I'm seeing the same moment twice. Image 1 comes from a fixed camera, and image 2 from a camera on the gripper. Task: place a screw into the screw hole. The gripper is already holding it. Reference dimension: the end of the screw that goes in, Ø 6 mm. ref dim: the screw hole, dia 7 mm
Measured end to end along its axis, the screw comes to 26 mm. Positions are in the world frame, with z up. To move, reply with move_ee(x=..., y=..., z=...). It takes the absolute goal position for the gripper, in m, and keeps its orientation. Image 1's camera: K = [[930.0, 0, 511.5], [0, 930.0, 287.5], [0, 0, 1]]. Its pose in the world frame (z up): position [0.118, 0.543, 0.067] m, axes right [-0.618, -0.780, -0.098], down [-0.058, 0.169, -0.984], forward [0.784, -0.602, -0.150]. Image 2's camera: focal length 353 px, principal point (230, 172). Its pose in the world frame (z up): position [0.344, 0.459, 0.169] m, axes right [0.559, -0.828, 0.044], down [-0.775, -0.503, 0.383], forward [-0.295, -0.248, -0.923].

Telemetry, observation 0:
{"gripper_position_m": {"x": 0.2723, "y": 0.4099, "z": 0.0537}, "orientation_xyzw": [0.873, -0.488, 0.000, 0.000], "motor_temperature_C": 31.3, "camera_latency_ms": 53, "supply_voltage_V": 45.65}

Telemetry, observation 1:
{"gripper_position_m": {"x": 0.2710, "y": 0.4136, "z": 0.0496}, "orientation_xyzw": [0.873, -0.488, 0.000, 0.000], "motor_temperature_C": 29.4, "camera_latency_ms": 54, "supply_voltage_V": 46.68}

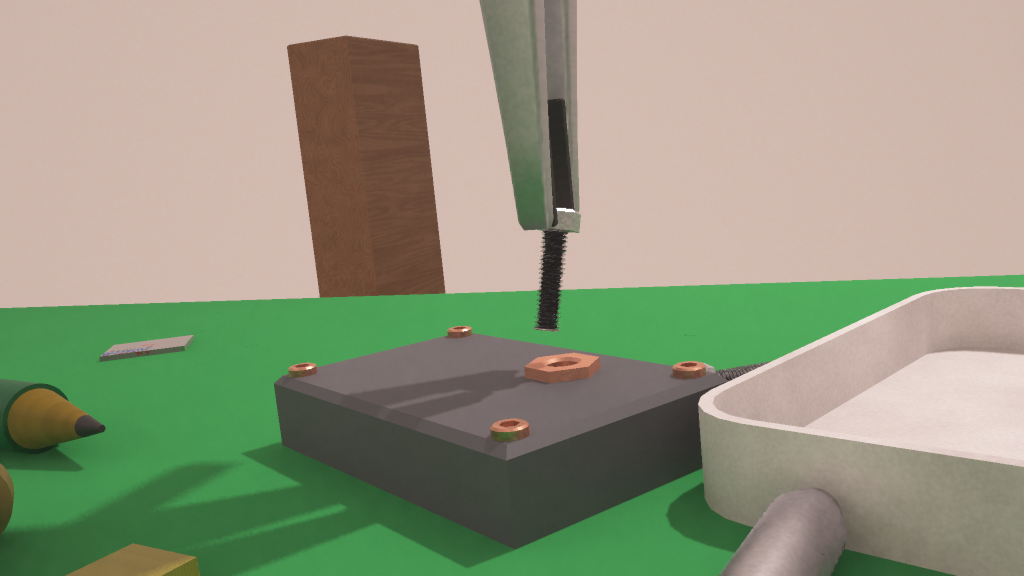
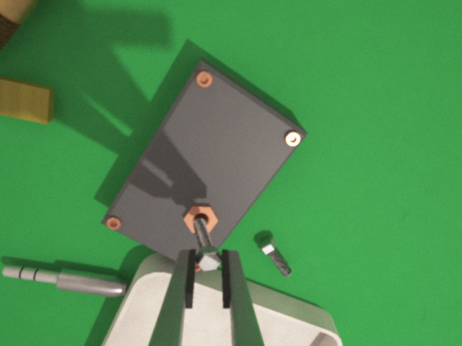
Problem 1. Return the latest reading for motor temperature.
29.4 C
